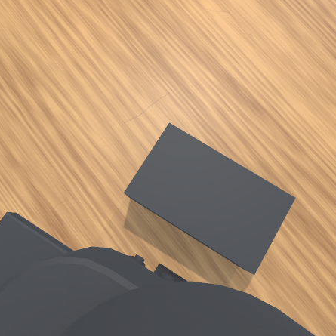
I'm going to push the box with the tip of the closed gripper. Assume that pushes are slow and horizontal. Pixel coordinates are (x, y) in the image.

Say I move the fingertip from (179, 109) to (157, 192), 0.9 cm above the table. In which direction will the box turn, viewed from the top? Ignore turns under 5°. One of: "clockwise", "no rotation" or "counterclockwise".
counterclockwise
